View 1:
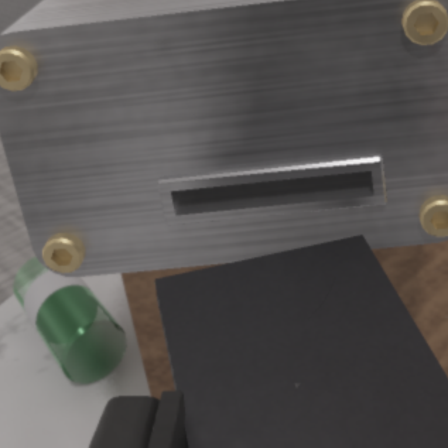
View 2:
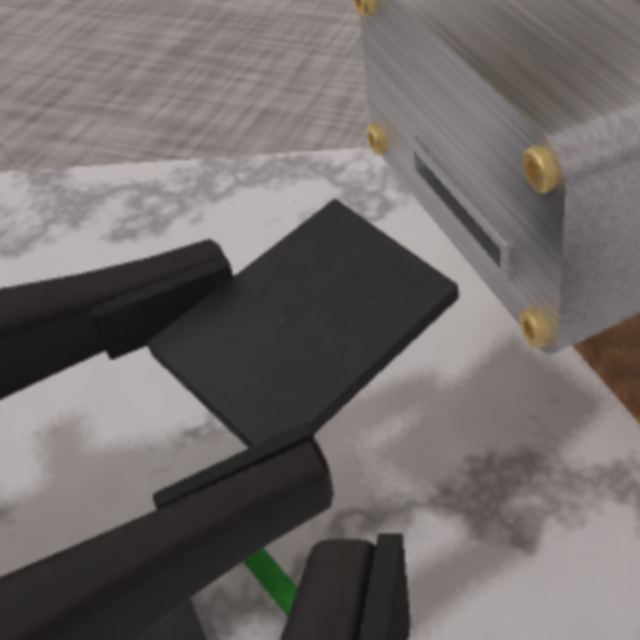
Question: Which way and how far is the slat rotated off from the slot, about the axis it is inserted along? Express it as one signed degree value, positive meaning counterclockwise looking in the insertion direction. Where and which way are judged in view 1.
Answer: -6°
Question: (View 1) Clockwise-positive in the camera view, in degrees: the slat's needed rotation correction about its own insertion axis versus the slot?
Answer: -6°
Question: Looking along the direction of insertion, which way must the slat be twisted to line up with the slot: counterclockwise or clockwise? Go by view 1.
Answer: counterclockwise
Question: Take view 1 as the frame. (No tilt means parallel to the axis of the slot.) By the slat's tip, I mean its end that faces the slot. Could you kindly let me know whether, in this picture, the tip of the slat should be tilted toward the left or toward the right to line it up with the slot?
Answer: The tip should be tilted toward the right.
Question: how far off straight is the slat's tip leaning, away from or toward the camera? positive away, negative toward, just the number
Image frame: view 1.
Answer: -3°
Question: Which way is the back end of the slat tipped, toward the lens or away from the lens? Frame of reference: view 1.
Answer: Away from the lens
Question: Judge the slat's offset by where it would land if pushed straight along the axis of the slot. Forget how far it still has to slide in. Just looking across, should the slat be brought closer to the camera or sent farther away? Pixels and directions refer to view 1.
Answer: closer
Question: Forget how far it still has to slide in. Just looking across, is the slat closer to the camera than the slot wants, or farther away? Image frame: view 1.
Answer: farther away
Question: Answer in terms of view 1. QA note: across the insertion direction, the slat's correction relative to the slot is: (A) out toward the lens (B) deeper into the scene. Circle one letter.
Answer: A
